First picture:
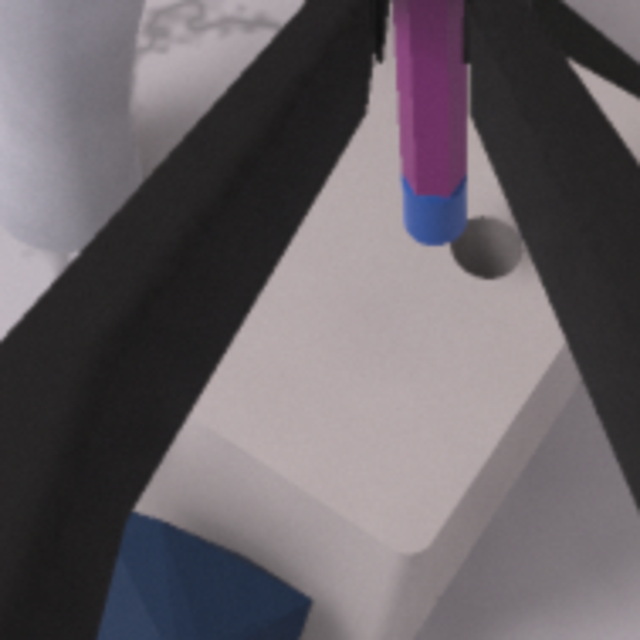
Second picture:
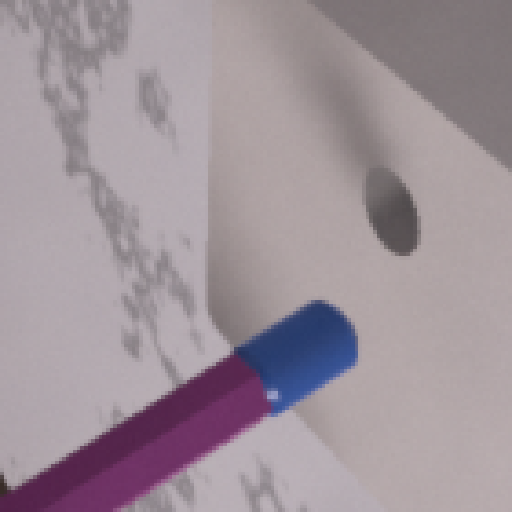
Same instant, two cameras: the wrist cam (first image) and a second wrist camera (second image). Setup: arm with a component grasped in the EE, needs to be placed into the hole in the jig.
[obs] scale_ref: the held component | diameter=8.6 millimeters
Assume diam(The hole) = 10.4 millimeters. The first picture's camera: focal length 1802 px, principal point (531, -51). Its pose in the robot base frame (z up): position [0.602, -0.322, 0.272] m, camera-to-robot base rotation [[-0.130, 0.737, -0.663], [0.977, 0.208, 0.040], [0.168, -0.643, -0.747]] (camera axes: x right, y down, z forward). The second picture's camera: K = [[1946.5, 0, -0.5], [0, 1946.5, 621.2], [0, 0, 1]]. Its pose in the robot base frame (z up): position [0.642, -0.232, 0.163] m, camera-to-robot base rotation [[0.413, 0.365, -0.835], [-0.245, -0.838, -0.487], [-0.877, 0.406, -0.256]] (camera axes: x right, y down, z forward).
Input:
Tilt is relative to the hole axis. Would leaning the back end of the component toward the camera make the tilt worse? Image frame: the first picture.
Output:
Yes
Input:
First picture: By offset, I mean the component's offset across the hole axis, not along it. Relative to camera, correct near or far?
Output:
Far
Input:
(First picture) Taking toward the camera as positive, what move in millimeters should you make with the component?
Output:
-5.8 mm
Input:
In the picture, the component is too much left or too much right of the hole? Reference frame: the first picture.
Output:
Too much left
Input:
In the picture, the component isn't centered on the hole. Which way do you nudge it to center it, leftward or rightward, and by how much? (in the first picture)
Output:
Rightward, 7.8 mm
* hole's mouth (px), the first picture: (486, 247)
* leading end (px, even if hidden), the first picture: (435, 222)
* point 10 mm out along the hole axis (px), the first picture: (497, 210)
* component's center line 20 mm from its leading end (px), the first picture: (433, 139)
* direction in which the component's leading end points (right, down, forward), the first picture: [-0.03, 0.65, 0.76]
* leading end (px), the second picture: (339, 329)
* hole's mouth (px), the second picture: (391, 211)
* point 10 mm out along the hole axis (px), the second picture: (315, 243)
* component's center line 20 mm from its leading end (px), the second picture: (192, 422)
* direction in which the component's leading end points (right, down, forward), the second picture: [0.83, -0.53, 0.20]
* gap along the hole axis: 11.9 mm
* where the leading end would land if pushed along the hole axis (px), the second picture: (429, 289)
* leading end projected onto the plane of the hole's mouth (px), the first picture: (424, 267)
